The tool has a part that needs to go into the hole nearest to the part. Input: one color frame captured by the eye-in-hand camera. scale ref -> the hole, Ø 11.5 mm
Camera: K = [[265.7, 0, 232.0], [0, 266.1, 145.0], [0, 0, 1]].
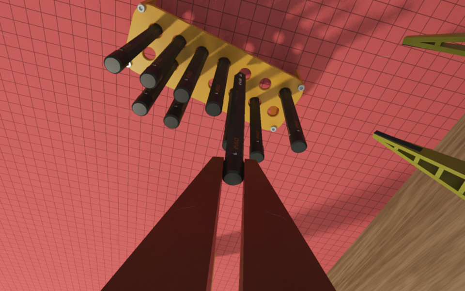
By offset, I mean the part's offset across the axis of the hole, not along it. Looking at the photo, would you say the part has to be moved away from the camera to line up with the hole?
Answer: Yes

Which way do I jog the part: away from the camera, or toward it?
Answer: away

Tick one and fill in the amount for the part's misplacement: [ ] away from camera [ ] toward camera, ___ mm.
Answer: Toward camera, 5 mm

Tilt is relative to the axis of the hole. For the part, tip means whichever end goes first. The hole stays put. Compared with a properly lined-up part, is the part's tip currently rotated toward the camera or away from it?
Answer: The tip is rotated 3° toward the camera.

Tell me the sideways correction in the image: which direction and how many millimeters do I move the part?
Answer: Right, 4 mm
